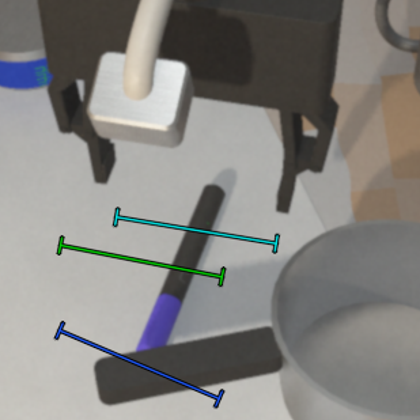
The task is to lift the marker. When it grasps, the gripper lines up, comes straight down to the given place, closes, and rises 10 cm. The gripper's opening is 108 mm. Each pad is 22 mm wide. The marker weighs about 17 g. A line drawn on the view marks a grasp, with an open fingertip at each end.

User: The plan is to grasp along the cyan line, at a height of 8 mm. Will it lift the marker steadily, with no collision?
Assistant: Yes.
